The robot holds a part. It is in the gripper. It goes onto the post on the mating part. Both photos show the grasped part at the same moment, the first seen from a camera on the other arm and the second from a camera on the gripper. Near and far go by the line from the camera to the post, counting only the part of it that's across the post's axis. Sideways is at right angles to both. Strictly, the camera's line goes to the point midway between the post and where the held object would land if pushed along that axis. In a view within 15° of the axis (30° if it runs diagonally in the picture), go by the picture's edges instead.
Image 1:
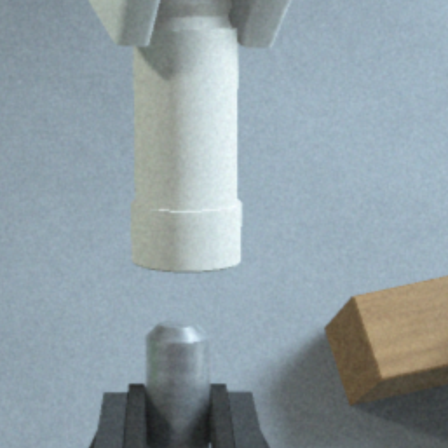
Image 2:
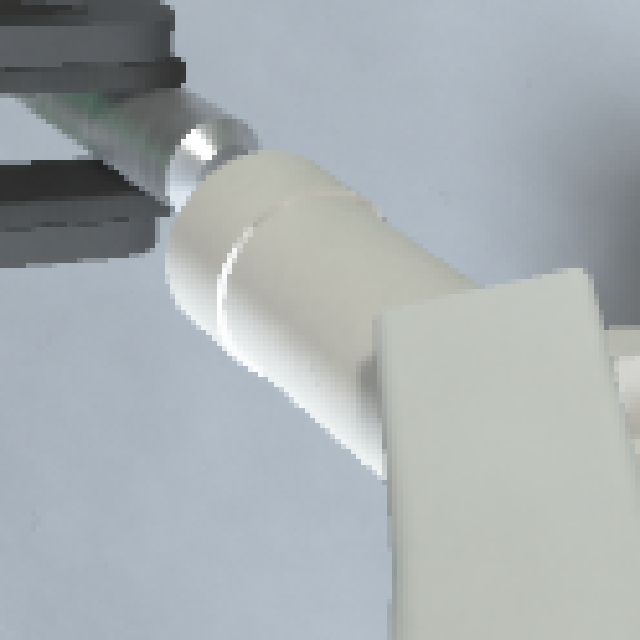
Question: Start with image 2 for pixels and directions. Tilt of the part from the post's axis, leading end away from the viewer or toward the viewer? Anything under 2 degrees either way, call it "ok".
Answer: Away
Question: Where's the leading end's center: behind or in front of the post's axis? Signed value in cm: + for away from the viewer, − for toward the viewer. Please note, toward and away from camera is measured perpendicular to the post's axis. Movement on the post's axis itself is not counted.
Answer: -0.25
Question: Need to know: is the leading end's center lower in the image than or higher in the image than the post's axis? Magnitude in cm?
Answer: Lower, 0.30 cm
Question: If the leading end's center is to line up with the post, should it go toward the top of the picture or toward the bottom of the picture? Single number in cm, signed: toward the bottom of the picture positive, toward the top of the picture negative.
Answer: -0.30
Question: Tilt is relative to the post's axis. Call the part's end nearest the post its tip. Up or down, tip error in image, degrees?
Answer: Up 3°
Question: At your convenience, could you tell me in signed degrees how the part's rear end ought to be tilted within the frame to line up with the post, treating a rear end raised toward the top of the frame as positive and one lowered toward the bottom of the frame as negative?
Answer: +3°
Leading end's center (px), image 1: (185, 261)
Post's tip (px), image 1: (177, 324)
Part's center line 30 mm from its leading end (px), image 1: (185, 42)
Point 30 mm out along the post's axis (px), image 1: (176, 112)
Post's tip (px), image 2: (227, 177)
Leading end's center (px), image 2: (253, 241)
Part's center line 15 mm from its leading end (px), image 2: (356, 322)
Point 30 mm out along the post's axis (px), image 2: (465, 326)
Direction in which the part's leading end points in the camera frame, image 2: [-0.47, -0.23, 0.85]
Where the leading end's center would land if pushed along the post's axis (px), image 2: (186, 196)
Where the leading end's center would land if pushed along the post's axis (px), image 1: (186, 329)
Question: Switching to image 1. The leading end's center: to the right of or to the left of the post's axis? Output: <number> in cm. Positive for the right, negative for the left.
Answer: 0.12
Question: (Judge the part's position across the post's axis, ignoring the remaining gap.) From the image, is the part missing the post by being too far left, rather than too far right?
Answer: No
